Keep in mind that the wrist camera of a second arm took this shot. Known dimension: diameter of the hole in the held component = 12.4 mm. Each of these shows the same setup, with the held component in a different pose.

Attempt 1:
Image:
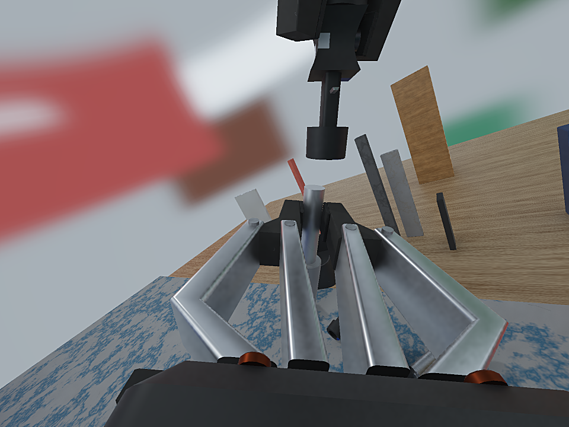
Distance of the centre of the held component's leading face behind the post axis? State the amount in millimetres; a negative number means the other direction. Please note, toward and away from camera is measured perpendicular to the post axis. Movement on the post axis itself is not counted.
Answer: -0.2

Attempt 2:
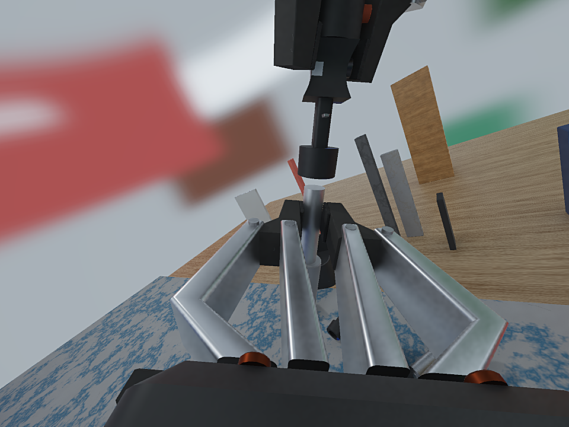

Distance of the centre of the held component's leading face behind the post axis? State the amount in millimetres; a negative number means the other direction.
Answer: 0.0

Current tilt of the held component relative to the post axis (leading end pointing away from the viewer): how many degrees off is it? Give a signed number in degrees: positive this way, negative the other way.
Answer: 0

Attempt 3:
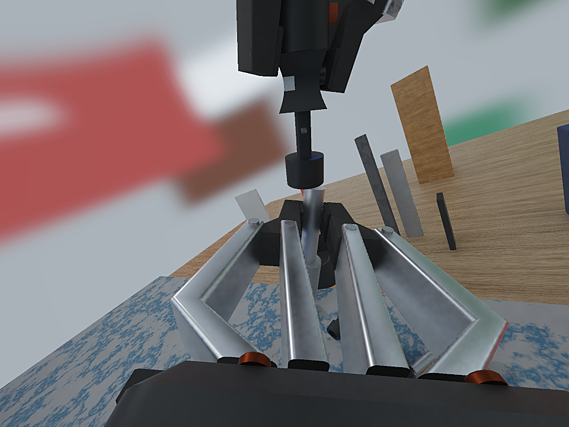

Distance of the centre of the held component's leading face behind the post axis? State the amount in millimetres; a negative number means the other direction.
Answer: 0.0

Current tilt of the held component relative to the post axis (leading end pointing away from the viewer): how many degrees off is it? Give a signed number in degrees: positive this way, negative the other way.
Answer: 8

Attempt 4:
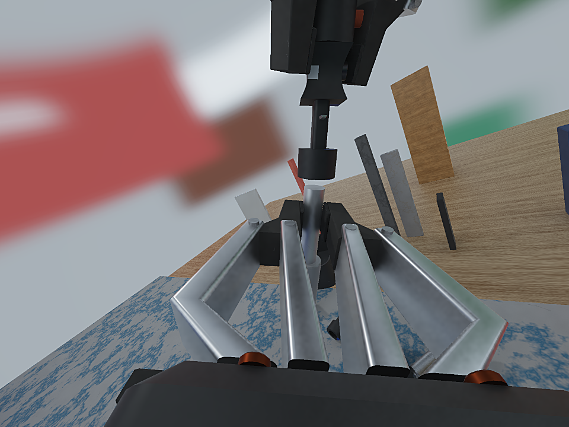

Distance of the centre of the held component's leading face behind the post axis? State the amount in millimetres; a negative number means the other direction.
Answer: 0.3

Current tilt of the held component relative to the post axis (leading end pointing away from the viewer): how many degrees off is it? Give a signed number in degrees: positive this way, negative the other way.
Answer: -2

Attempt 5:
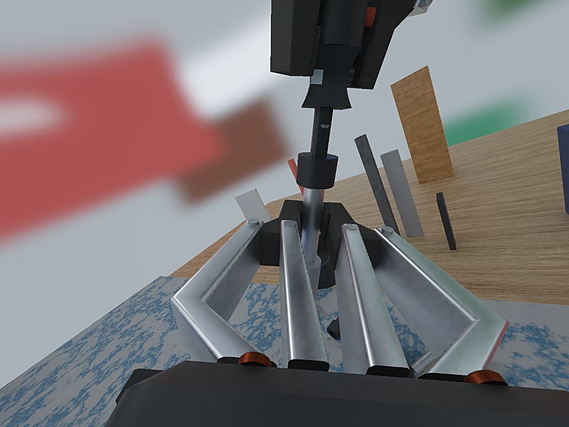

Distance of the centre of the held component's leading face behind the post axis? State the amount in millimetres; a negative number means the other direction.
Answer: -3.6

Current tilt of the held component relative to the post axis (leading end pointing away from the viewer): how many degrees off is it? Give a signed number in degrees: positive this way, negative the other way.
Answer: 3

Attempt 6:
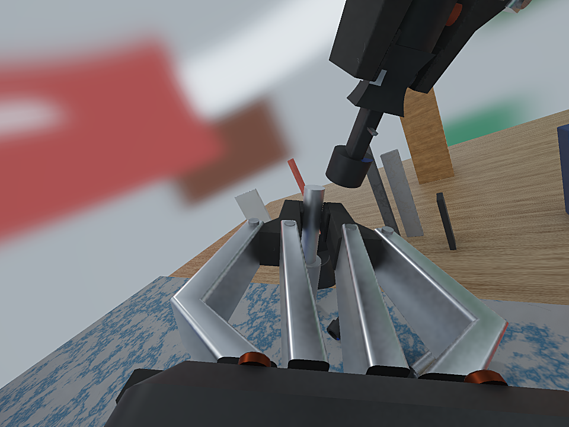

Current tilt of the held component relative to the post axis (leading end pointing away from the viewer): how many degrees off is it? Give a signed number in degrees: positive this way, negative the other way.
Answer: 13

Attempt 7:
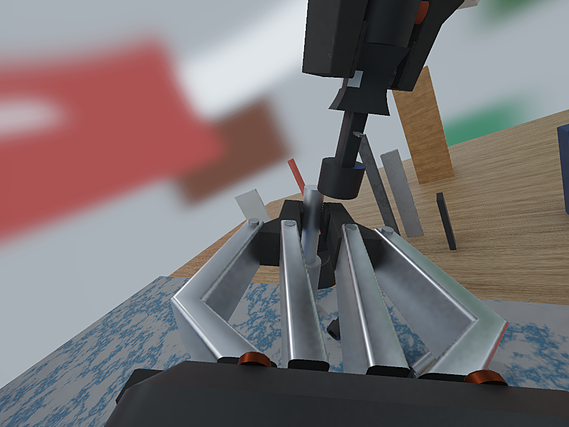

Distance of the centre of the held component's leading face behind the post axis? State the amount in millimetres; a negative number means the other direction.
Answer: -9.0

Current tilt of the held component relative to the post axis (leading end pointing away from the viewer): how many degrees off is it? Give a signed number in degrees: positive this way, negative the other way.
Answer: 5

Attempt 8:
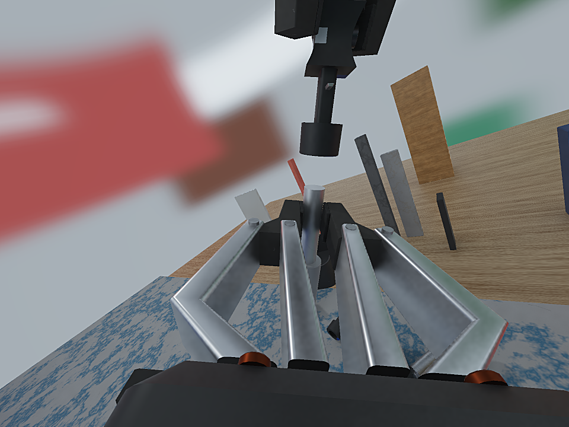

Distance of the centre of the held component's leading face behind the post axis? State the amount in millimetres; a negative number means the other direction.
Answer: -0.1

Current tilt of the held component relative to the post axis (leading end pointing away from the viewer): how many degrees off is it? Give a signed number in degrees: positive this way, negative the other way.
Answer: 1
